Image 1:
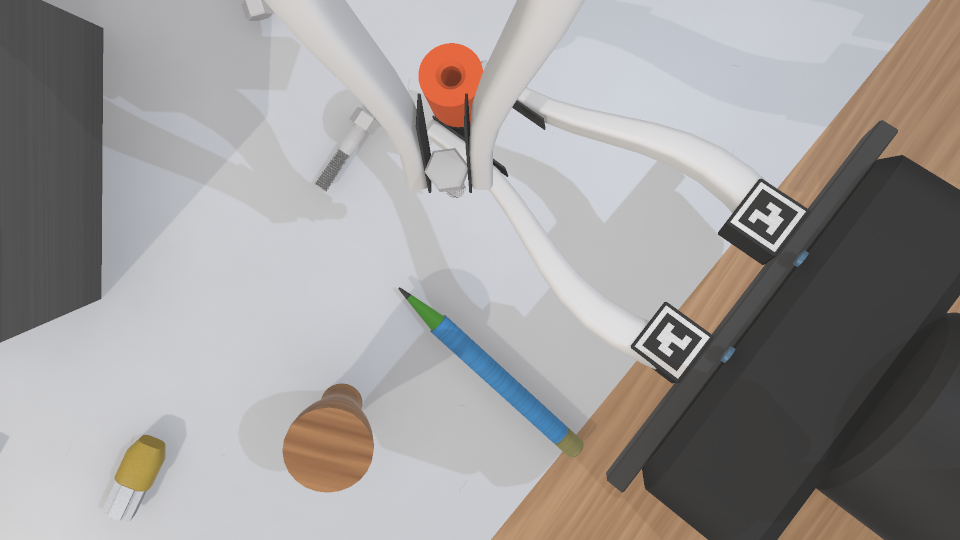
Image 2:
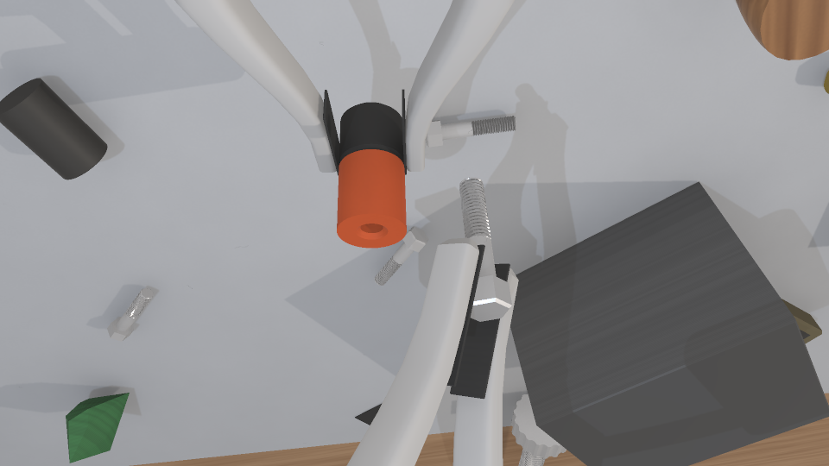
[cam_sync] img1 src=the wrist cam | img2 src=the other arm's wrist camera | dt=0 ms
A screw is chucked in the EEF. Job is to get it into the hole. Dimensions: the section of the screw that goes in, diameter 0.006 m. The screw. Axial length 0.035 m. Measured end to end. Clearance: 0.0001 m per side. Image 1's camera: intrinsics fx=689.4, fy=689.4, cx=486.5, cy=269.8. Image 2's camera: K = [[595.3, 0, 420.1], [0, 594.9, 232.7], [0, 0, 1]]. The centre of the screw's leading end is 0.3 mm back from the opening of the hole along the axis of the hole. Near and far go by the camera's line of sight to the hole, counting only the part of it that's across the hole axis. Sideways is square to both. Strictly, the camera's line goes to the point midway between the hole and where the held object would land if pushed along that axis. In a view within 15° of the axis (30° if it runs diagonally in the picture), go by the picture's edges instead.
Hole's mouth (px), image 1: (450, 74)
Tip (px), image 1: (455, 188)
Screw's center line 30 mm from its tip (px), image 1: (447, 171)
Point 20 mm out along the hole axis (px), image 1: (440, 47)
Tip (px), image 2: (471, 184)
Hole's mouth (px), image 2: (371, 231)
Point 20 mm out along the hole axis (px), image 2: (371, 298)
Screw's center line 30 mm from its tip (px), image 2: (484, 292)
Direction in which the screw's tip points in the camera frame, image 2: [-0.05, -0.83, 0.56]
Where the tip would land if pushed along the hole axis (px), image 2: (471, 183)
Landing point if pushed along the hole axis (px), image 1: (455, 188)
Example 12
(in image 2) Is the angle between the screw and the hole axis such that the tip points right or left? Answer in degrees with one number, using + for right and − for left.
-1
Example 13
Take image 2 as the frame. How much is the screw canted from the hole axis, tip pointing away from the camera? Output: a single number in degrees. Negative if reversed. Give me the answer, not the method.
5
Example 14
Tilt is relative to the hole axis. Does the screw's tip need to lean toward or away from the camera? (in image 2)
It needs to lean toward the camera.
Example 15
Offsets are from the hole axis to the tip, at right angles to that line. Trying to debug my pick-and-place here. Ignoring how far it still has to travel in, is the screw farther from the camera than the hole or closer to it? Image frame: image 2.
Closer
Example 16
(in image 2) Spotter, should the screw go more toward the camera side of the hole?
No
